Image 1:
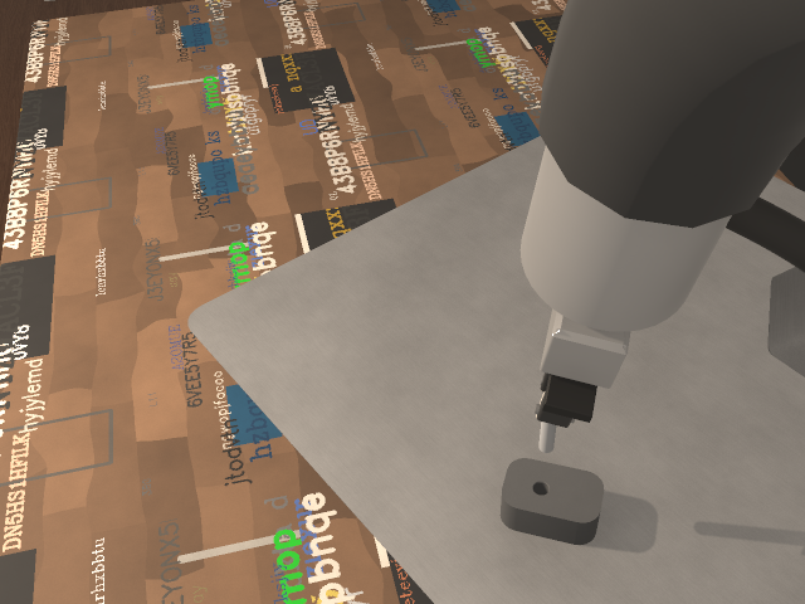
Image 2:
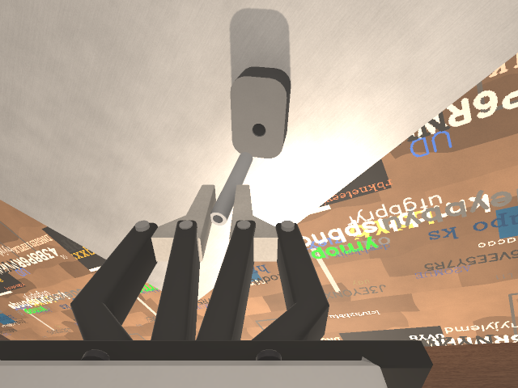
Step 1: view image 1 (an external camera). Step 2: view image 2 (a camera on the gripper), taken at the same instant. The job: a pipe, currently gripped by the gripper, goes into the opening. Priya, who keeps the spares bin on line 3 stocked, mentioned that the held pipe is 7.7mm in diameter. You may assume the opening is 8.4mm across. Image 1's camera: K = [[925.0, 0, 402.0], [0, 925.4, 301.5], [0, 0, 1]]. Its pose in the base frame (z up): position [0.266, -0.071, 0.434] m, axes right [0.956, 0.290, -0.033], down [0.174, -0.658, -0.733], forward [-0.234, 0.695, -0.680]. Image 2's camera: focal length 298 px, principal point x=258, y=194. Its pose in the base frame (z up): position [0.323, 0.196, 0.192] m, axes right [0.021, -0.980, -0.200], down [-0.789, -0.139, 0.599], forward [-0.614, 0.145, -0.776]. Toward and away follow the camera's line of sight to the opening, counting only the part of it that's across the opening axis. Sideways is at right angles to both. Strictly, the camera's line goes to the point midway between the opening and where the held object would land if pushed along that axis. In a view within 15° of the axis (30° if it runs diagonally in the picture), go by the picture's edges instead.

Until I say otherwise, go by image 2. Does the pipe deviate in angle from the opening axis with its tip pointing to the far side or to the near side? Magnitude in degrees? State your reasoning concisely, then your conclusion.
Tip at x=245, y=158
30 mm back along its center line: x=230, y=191
If it were straight, that would be at x=230, y=191
The difference has a component of 0.1 px to the far side
At about 1.64 px/mm, that's 0.1 / 1.64 = 0.1 mm
Its rear end leans asin(0.1 / 30) = 0° that way
Final answer: 0 degrees

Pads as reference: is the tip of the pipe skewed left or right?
Right

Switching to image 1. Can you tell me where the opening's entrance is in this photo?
x=541, y=488

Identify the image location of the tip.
x=546, y=447

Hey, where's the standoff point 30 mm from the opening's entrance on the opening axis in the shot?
x=545, y=453

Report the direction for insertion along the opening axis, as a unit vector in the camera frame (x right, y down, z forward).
[0.03, 0.73, 0.68]

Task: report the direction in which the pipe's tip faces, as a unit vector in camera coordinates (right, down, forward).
[0.03, 0.73, 0.68]

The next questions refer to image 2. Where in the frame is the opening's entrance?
x=258, y=130

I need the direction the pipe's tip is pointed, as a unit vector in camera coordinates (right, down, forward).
[0.20, -0.60, 0.77]

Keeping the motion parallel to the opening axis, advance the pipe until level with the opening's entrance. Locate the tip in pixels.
x=259, y=129

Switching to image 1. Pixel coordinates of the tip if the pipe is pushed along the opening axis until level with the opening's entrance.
x=541, y=488

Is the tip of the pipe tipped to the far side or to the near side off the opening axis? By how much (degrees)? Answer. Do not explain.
0 degrees
